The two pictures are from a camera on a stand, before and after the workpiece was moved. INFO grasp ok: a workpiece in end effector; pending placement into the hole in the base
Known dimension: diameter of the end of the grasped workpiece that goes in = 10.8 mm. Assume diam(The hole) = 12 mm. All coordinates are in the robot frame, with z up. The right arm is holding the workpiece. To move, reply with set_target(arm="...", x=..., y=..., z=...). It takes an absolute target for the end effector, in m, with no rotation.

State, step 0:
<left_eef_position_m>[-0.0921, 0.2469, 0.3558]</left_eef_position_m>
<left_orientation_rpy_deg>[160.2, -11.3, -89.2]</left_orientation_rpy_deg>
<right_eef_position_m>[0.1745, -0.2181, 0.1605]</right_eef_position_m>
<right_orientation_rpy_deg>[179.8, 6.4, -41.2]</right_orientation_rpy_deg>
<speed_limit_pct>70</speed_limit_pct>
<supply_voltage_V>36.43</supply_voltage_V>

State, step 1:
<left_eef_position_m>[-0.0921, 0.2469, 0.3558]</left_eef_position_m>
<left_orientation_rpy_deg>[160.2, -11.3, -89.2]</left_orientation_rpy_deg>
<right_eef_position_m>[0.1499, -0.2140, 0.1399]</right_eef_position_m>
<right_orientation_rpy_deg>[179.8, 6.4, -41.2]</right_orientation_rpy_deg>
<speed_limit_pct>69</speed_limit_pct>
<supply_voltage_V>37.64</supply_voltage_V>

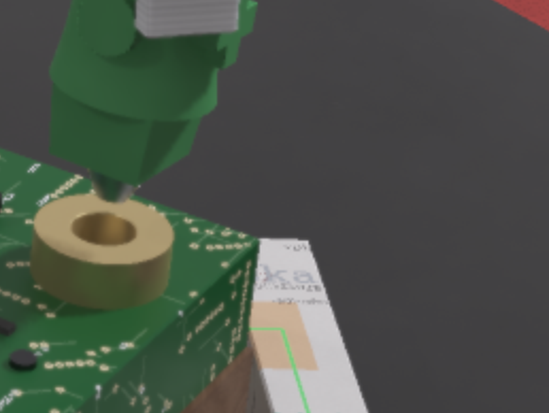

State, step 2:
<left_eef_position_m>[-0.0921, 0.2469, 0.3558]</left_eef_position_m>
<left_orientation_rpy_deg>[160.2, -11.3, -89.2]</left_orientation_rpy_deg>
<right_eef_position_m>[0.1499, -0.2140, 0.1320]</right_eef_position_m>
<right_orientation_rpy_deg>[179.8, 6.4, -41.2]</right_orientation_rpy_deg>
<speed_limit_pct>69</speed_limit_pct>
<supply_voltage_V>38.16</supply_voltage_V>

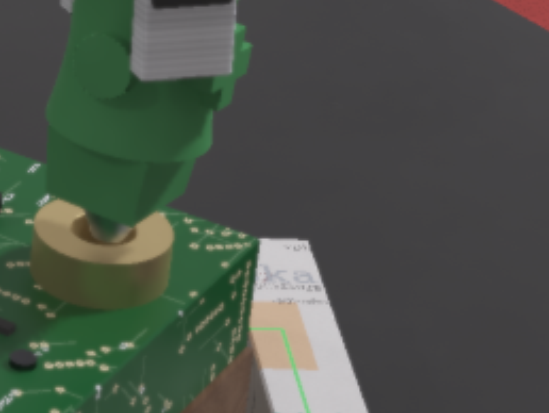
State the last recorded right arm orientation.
[179.8, 6.4, -41.2]
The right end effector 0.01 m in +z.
set_target(arm="right", x=0.1499, y=-0.2140, z=0.1420)
